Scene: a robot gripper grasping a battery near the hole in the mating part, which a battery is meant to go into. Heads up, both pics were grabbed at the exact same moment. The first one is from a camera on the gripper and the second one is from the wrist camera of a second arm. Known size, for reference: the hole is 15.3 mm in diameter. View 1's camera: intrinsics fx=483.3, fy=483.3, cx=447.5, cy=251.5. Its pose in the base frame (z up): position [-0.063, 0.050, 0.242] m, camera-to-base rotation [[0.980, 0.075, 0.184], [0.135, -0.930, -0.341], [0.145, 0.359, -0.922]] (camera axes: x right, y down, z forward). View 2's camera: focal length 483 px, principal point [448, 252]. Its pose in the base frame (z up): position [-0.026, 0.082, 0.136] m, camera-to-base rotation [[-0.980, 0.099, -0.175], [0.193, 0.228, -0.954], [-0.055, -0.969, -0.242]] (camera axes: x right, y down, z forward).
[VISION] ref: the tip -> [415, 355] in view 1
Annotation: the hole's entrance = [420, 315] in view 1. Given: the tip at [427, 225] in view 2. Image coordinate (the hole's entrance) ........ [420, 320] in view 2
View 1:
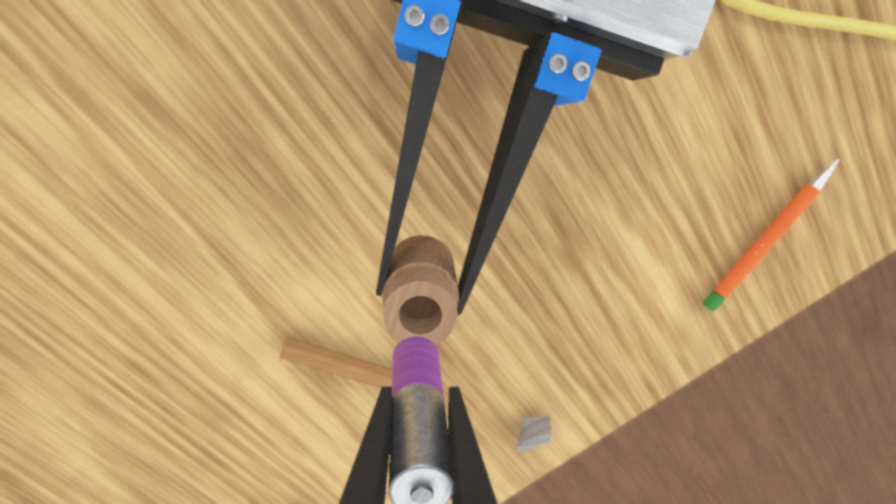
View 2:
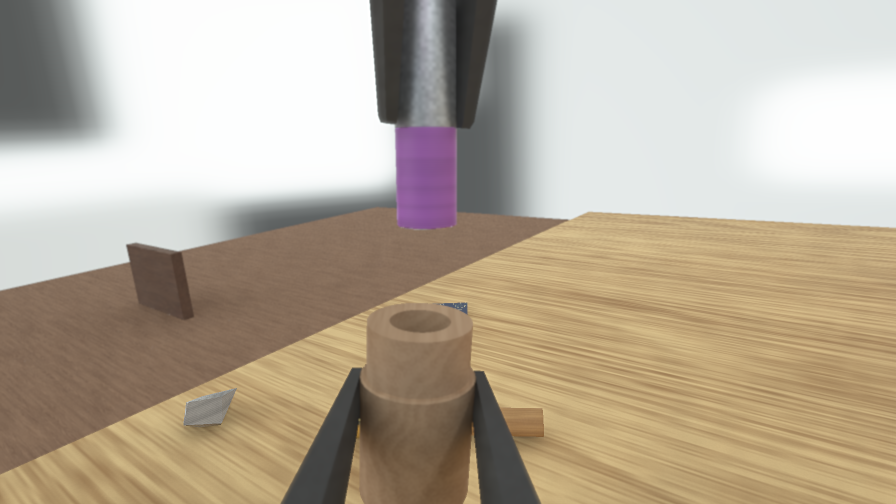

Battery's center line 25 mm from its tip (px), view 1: [418, 411]
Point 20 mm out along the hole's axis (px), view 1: [419, 344]
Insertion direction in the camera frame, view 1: [-0.04, -0.34, 0.94]
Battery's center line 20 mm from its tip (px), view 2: [425, 140]
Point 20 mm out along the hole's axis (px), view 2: [423, 242]
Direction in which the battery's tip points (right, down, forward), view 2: [0.01, 0.98, 0.20]
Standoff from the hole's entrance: 23.8 mm
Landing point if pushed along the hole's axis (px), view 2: [423, 317]
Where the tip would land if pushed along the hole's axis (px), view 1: [416, 319]
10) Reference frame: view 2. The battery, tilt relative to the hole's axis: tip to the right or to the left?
Right
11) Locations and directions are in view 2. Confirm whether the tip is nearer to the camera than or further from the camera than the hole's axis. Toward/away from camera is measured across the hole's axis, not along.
Further
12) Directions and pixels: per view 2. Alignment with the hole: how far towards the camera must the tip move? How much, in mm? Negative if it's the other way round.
1.9
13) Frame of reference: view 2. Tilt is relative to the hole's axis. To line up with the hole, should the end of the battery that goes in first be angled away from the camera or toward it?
away
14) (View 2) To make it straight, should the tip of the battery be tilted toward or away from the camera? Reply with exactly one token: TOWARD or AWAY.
AWAY
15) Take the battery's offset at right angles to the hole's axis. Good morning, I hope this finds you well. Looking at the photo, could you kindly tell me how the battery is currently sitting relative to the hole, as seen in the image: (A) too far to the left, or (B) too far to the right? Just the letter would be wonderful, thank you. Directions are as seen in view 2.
B
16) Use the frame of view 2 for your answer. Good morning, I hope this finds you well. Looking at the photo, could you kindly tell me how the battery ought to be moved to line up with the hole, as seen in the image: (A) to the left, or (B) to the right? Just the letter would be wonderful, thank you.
A
